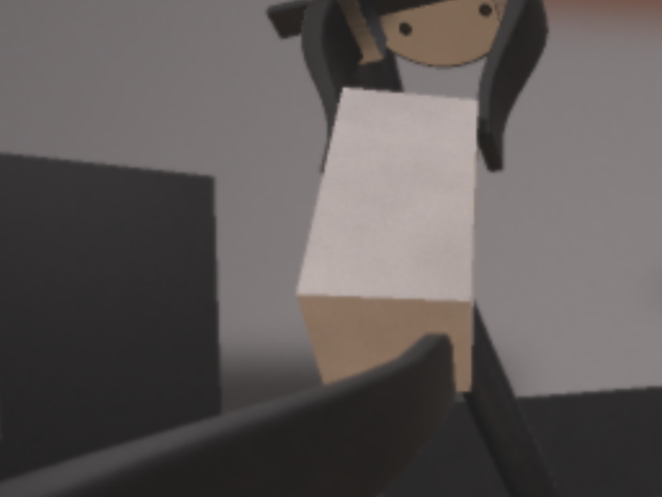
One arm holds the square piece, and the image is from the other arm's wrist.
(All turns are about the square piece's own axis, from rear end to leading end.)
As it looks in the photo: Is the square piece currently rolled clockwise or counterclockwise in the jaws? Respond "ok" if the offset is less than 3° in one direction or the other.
Clockwise
